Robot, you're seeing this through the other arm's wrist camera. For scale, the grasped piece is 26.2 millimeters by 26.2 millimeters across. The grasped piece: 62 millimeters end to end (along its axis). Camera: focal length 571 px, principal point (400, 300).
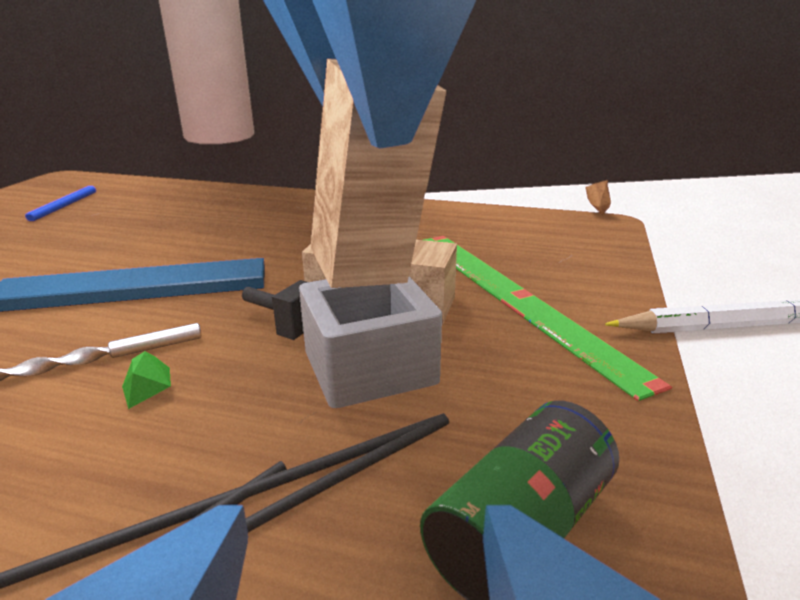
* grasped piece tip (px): (357, 264)
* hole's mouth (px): (367, 298)
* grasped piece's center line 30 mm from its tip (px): (369, 181)
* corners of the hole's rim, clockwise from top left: (320, 288), (390, 276), (417, 308), (340, 323)
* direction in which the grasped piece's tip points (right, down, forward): [-0.16, 0.83, 0.54]
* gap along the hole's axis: 13.5 mm
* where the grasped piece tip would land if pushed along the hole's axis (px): (359, 299)
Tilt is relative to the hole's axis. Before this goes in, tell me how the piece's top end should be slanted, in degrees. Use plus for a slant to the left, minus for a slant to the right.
+9°
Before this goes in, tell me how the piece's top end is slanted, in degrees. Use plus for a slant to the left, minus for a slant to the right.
-9°
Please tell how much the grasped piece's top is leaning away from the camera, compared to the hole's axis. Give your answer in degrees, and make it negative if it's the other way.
-6
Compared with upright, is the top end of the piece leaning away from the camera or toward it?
toward
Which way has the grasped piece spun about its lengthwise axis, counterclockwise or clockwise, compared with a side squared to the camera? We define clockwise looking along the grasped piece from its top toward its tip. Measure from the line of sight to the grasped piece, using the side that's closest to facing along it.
counterclockwise
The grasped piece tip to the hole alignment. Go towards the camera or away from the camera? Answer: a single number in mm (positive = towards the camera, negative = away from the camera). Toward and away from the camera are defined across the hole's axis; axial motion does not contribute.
-1.1
